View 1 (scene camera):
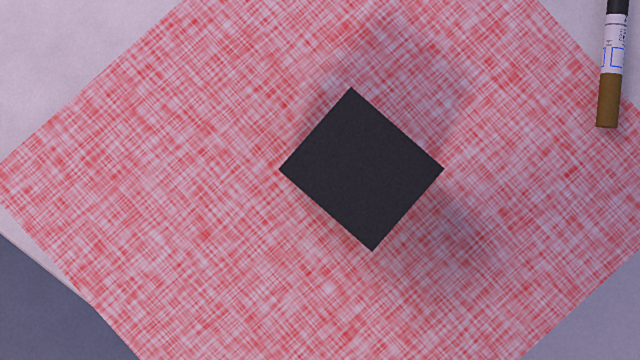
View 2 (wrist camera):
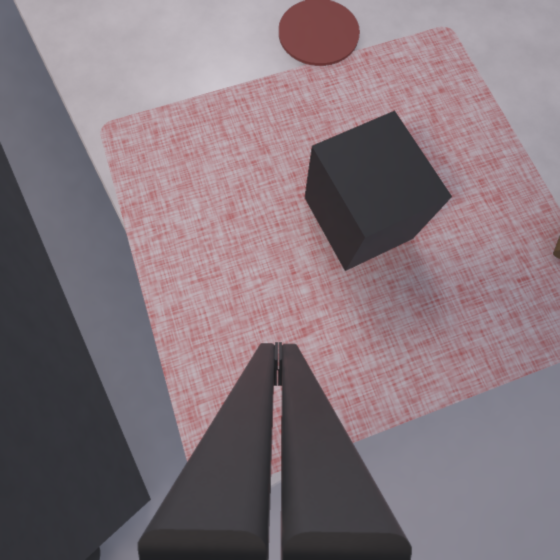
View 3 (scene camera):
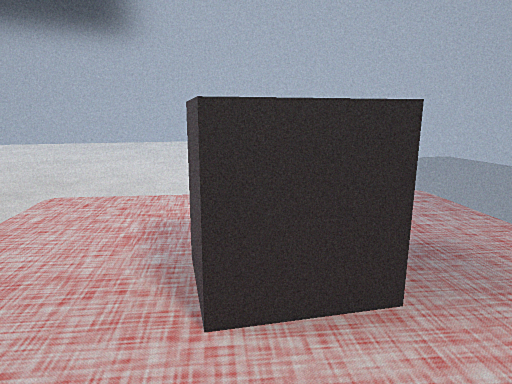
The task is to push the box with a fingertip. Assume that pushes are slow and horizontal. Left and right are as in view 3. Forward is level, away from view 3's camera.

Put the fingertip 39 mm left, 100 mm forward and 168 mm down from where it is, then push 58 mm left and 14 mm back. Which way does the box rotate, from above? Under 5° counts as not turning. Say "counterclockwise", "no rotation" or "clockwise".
clockwise
